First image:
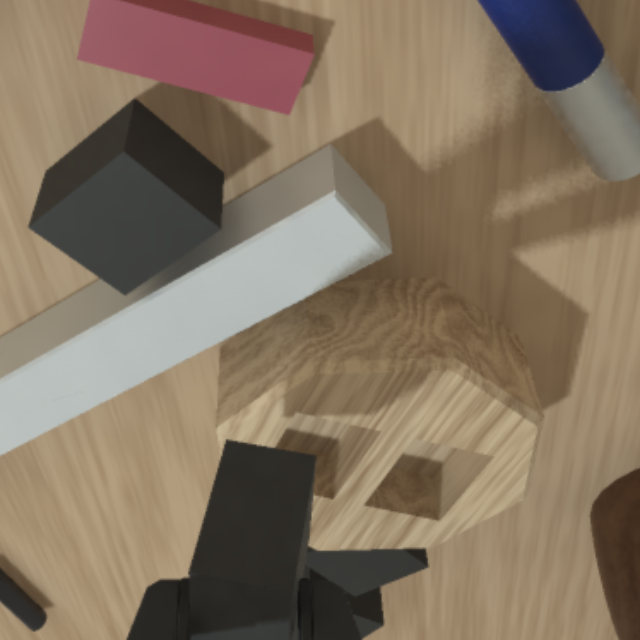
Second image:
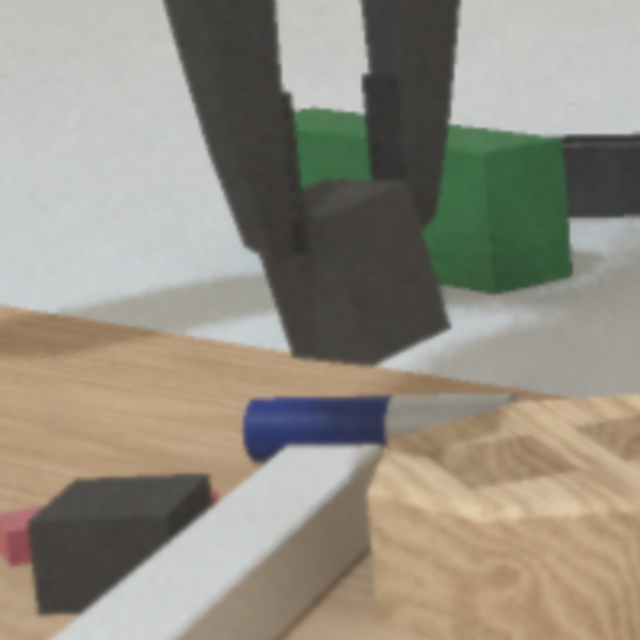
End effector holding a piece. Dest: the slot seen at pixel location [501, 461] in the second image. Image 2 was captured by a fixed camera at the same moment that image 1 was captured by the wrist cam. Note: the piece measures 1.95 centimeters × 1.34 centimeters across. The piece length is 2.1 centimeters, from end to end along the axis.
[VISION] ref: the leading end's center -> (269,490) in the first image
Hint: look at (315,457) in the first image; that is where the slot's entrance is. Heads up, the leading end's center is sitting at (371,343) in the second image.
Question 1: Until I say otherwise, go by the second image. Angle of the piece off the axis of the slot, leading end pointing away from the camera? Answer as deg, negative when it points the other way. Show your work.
If it were straight, the piece would be seen about 77° from end-on
It's seen about 75° from end-on
Its back end leans 77 - 75 = 2° toward the camera, so its leading end points away from the camera
So: 2
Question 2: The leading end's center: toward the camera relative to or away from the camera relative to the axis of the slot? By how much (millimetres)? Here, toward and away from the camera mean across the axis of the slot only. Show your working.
The second image: leading end at (371,343), slot at (501,461)
The first image: leading end at (269,490), slot at (315,457)
Let g be the gap along the axis, d the offset away from the second image's camera, and s the offset to the right in the second image
s ≈ -15.8 mm
In the second image it looks 17.4 mm out along the axis: 0.97 g + 0.26 d + 0.01 s = 17.4
In the first image it looks 4.3 mm out along the axis: 0.83 g - 0.43 d + 0.35 s = 4.3
Solving: g = 16.0 mm, d = 8.0 mm
So: away, 8.0 mm
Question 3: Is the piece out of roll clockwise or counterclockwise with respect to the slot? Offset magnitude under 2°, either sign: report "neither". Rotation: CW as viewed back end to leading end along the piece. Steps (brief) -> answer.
Across its leading end, its midline runs from (331,362) to (410,324)
Matched to the slot, that would run from (324,360) to (417,326)
So it's rolled about 18° counterclockwise
So: counterclockwise
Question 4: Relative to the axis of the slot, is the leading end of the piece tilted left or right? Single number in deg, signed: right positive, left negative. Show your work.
Leading end at (371,343)
20 mm back along its center line: (327,204)
If it were straight, that would be at (357,197)
The difference has a component of 30.5 px left
At about 7.63 px/mm, that's 30.5 / 7.63 = 4.0 mm
Its back end leans asin(4.0 / 20) = 12° that way, so its leading end points right
So: 12
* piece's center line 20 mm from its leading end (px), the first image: (240,618)
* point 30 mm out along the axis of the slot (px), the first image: (324,635)
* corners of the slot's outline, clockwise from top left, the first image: (295,412), (381,431), (333,499), (253,482)
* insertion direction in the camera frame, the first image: [0.00, -0.60, 0.80]
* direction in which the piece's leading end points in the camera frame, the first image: [0.19, -0.52, 0.83]
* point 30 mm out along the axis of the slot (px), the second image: (482,241)
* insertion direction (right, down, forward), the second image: [0.06, 0.98, 0.20]
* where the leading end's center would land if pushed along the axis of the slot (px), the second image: (382,457)
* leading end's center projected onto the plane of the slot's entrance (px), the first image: (268,402)
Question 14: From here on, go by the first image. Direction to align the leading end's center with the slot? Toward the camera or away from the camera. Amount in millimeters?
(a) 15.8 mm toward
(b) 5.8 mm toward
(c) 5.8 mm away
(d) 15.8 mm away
d
